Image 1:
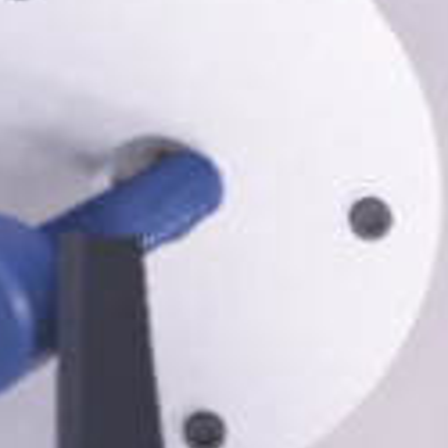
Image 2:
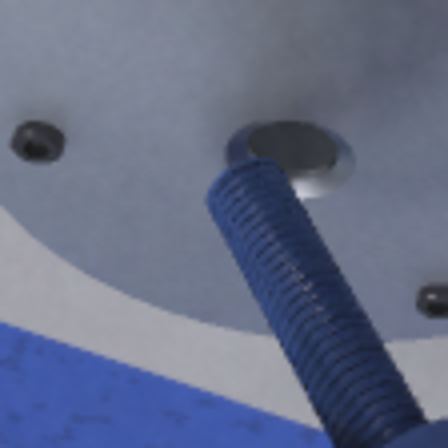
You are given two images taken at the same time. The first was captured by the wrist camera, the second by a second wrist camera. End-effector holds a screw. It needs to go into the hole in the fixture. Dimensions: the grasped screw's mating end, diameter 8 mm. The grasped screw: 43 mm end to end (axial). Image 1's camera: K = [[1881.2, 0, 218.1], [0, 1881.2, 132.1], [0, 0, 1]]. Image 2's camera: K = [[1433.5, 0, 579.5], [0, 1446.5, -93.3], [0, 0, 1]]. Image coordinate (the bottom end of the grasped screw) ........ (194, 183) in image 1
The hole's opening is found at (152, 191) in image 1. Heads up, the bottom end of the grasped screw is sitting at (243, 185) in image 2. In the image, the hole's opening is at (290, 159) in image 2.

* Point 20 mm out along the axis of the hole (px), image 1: (154, 252)
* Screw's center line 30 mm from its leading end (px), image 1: (36, 273)
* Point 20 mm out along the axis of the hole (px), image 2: (260, 344)
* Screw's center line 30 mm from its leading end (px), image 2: (379, 432)
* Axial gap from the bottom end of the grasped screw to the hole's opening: 2 mm
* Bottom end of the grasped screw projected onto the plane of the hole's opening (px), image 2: (246, 168)
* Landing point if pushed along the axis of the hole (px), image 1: (193, 178)

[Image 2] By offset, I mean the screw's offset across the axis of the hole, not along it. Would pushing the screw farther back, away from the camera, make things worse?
Yes

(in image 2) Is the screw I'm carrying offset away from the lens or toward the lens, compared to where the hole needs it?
It's offset away from the lens.

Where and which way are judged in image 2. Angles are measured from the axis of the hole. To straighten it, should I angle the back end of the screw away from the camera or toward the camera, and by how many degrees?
Away from the camera, 9 degrees

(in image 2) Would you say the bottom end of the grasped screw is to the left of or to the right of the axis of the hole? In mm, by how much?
Left, 4 mm

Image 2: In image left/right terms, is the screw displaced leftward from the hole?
Yes
